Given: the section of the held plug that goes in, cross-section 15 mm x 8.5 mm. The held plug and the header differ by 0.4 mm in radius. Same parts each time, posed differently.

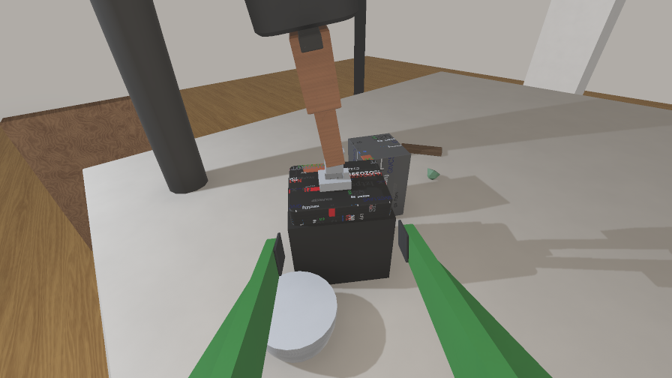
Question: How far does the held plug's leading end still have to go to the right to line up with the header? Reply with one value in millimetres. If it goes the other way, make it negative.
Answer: 0.0
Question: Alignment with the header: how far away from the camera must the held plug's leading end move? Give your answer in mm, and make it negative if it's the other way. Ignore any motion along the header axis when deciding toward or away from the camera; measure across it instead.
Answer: 0.0
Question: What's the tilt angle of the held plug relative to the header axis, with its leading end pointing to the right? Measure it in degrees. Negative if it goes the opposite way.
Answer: 0
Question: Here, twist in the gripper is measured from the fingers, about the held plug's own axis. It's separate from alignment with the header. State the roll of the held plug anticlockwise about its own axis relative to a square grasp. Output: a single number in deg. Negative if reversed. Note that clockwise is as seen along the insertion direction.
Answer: 0
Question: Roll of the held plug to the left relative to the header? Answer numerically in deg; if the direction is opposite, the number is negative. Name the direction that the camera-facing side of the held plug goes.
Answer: 0
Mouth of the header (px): [334, 175]
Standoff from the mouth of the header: 5.2 mm

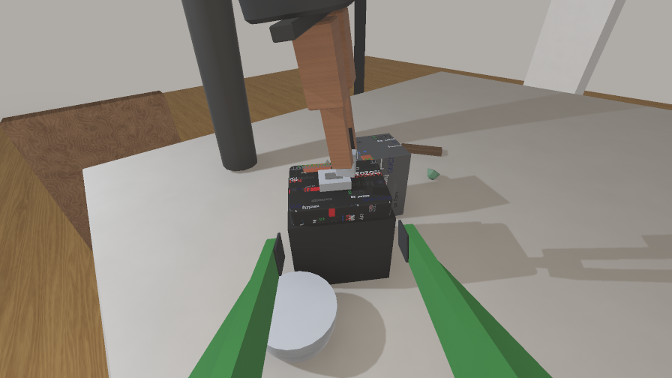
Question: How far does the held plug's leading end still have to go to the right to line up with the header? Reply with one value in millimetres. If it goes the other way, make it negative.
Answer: -9.8
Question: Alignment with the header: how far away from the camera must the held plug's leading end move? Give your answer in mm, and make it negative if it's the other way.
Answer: 10.9
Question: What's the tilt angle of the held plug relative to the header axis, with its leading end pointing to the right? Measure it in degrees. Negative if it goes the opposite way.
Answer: 3
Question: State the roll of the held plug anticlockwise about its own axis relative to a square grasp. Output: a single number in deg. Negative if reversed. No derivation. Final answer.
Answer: 0
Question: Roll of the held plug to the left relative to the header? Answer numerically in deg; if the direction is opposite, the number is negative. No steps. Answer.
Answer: 18
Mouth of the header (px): [334, 175]
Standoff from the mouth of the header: 10.1 mm

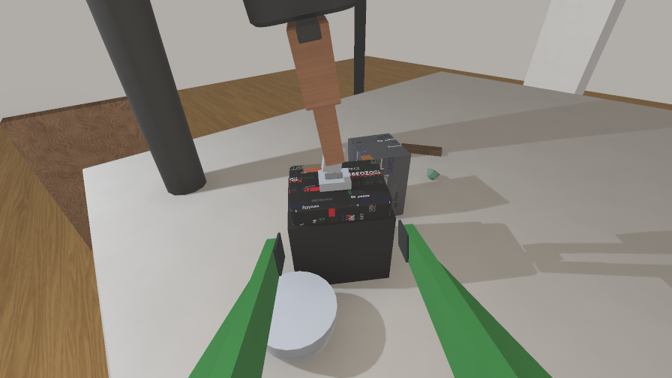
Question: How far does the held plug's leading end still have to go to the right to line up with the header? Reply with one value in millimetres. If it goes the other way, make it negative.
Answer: 2.6
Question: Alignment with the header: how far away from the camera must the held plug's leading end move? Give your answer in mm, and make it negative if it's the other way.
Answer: 4.9
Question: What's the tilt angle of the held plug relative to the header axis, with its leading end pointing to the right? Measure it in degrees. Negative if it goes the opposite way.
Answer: -9
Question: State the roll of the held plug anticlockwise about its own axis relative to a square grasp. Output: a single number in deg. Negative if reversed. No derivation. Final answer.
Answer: 0
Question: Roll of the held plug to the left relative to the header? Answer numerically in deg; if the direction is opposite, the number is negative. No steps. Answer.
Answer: 0
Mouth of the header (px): [334, 175]
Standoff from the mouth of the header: 9.9 mm

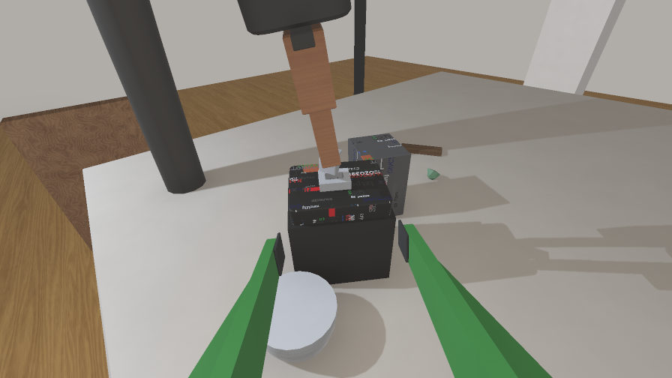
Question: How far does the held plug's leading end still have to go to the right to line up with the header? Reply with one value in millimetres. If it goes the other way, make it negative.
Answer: 4.3
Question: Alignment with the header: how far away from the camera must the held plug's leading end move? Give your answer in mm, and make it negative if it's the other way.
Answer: 0.7
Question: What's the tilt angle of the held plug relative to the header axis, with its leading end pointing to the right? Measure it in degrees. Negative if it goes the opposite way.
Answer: -5
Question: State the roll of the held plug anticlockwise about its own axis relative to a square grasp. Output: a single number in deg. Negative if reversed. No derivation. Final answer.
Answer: -31
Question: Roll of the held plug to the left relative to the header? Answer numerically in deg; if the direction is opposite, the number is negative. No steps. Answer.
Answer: 31
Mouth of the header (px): [334, 175]
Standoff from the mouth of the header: 6.0 mm

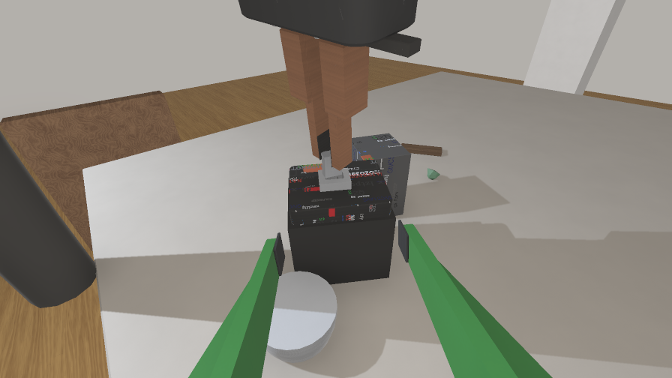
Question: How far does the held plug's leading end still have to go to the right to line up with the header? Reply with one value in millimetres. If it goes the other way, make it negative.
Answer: 1.8
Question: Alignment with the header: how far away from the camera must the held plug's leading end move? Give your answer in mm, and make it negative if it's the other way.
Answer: 0.2
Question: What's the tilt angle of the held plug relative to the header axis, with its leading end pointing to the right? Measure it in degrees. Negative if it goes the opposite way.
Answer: -2
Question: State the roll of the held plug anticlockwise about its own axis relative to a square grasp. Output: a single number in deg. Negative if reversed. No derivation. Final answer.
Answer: -24
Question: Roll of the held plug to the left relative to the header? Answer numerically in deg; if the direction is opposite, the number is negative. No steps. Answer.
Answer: -15
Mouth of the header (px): [334, 175]
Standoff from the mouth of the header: 2.0 mm

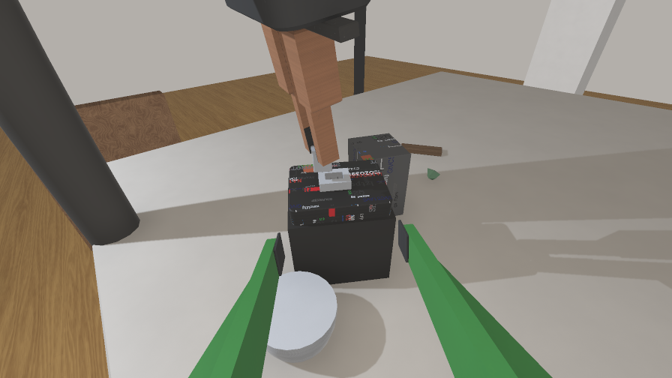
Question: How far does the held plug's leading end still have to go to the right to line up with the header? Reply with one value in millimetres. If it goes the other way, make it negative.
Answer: 9.3
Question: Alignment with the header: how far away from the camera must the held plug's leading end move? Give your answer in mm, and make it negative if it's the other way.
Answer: 2.2
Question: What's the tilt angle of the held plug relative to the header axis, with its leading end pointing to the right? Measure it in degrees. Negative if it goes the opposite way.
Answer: 0
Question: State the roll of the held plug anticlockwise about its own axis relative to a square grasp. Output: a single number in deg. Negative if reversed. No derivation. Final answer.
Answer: -25
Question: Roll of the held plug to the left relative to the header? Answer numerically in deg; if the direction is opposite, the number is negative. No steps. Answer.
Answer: 2
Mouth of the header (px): [334, 175]
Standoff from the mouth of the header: 8.9 mm

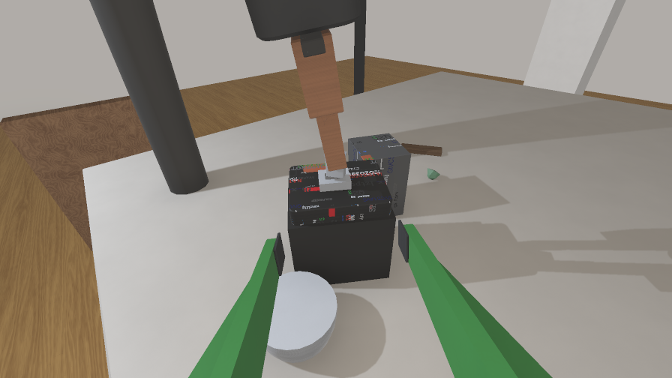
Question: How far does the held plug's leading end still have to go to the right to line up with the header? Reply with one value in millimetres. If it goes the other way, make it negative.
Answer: -1.6
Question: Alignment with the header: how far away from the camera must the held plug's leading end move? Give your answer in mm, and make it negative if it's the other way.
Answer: 4.1
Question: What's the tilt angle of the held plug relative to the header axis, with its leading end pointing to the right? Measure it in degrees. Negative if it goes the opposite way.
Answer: 1
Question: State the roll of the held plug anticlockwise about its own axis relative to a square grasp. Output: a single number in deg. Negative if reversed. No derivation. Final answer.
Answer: -21
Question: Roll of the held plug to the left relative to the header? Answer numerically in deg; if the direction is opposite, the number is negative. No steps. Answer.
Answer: 21
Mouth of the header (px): [334, 175]
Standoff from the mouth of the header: 4.1 mm

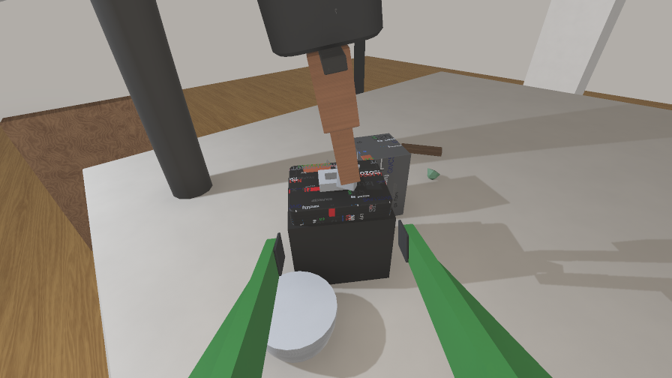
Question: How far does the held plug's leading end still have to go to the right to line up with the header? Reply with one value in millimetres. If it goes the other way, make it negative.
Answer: -10.3
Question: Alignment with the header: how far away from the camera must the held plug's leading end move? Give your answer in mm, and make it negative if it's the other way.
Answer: 14.3
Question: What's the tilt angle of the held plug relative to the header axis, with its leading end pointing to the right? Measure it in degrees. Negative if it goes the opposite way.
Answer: -2
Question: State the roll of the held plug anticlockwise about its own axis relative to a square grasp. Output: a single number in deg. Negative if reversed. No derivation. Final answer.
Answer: -29
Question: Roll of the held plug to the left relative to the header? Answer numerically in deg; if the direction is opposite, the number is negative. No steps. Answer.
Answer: 29
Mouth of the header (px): [334, 175]
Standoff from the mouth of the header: 0.4 mm
